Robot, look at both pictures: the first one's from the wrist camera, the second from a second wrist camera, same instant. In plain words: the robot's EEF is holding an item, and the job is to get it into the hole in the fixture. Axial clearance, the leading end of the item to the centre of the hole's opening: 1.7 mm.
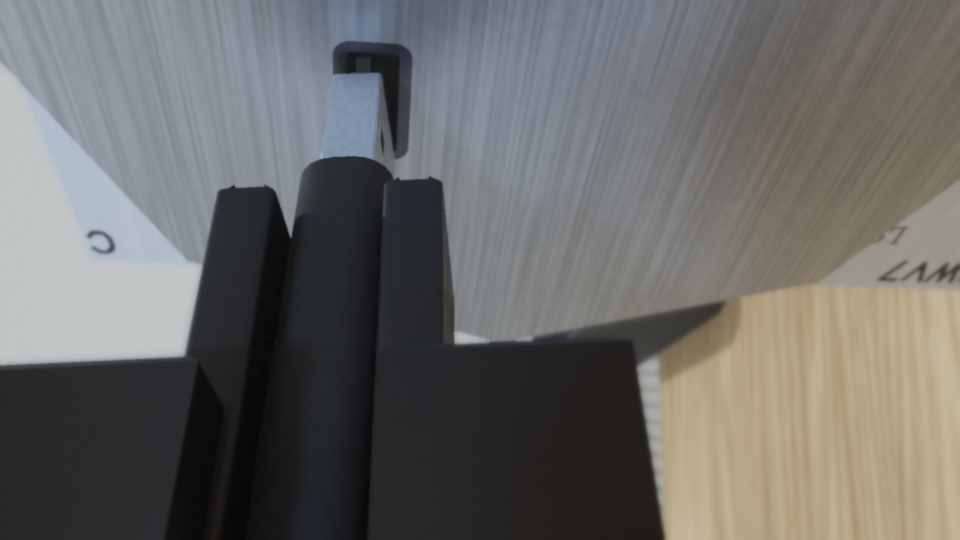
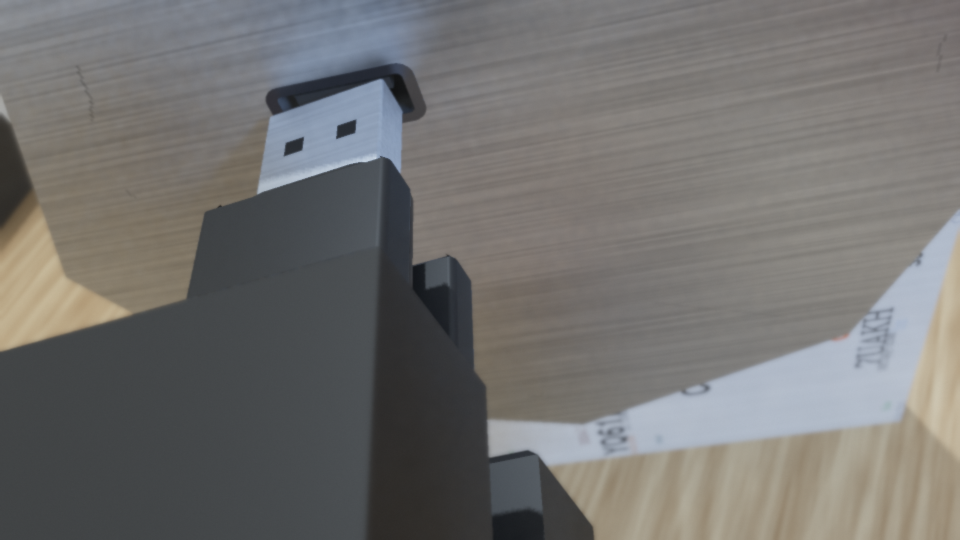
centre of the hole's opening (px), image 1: (372, 104)
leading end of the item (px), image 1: (365, 121)
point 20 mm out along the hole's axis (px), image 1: (362, 267)
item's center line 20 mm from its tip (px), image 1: (349, 286)
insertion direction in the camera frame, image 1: [-0.03, -0.79, 0.61]
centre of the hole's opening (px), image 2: (346, 104)
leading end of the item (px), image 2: (336, 113)
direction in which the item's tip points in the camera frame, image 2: [-0.04, -0.78, 0.63]
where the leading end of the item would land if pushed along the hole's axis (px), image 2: (337, 101)
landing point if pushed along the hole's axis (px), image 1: (366, 109)

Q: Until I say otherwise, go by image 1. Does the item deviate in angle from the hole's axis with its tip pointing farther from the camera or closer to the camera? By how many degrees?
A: 1 deg farther

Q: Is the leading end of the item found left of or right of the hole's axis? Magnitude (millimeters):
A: 0.5 mm left

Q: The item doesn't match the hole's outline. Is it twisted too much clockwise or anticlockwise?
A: anticlockwise

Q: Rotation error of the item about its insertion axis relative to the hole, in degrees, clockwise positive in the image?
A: -8

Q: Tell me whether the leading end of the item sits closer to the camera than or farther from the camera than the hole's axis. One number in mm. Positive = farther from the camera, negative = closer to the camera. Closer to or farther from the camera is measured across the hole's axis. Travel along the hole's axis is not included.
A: 0.7
